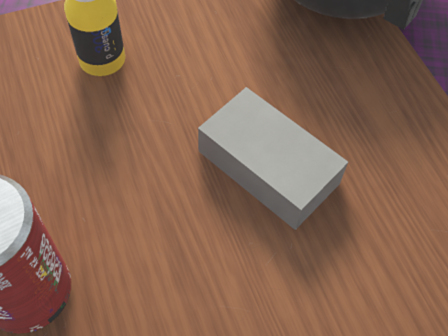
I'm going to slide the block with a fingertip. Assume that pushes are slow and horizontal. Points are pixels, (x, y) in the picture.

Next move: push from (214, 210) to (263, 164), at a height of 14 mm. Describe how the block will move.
It slides along with almost no turn.
